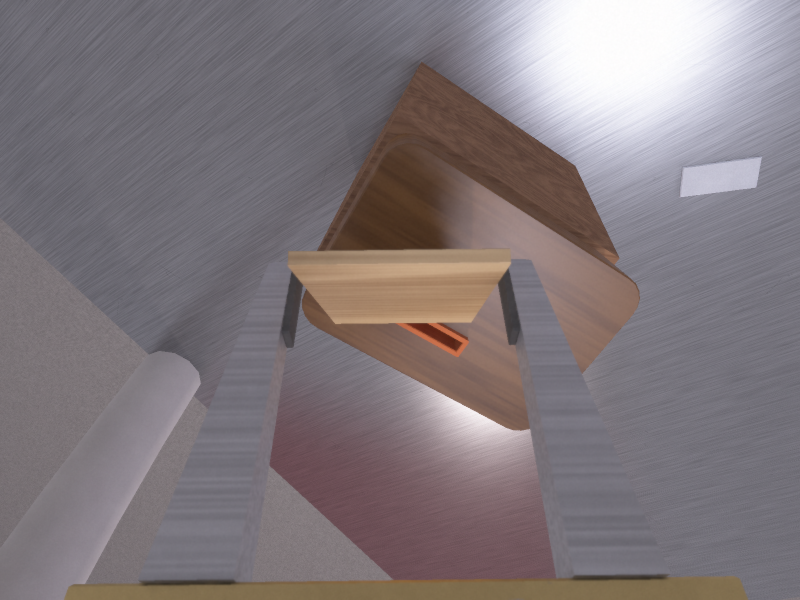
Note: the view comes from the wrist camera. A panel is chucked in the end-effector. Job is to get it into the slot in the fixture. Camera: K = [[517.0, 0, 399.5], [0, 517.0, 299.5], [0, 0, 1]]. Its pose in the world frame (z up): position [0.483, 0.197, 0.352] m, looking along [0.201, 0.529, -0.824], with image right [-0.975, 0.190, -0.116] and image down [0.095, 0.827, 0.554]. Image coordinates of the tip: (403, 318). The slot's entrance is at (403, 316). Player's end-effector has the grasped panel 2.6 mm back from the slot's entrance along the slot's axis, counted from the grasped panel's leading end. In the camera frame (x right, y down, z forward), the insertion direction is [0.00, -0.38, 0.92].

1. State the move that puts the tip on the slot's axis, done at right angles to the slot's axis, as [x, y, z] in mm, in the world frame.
[0.0, 0.1, 0.0]
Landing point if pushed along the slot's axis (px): (402, 315)
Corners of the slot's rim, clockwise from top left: (346, 278), (462, 343), (456, 351), (340, 287)
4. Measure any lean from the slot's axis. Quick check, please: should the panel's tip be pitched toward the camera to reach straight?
Yes
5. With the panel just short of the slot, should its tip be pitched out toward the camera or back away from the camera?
Out toward the camera
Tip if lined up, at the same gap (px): (403, 318)
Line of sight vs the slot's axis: 24 degrees
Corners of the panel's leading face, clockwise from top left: (335, 314), (470, 313), (471, 322), (335, 323)
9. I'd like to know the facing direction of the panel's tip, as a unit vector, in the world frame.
[0.20, 0.70, -0.69]
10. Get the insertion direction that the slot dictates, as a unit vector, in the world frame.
[0.15, 0.17, -0.97]
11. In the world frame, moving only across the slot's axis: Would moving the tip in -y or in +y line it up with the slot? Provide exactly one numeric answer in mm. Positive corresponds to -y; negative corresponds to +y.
-0.1
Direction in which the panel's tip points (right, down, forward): [0.02, 0.22, 0.98]
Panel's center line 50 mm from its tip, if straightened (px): (404, 387)
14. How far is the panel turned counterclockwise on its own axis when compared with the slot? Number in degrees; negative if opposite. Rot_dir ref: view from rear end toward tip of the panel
32
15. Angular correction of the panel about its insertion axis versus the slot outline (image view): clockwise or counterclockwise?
clockwise
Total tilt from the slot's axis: 35 degrees
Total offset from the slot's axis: 0.1 mm
